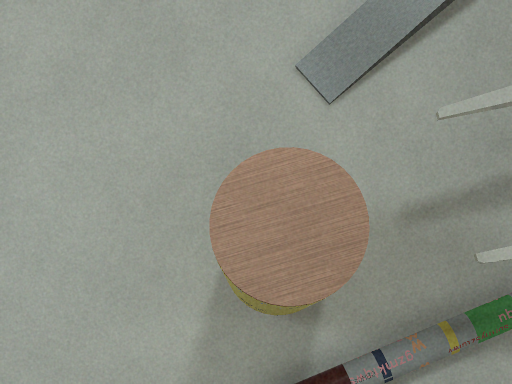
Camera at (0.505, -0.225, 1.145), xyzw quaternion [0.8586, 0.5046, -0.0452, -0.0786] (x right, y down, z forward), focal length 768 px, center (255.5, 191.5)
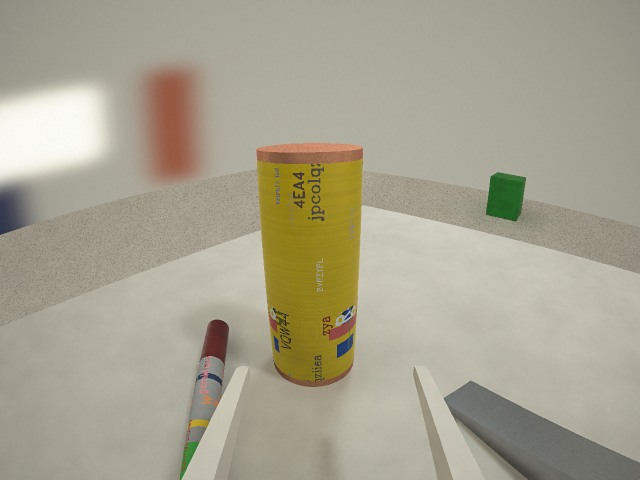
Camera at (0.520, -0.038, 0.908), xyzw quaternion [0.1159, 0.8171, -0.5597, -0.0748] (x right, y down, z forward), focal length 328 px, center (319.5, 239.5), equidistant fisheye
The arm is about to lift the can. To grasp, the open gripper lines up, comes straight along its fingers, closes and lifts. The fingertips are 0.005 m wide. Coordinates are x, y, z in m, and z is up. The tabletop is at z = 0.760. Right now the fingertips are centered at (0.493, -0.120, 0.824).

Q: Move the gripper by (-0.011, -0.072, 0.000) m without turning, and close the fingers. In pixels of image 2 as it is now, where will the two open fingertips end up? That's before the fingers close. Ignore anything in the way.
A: (258, 278) and (366, 278)

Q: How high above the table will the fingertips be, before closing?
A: 0.064 m

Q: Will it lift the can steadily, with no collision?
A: Yes.
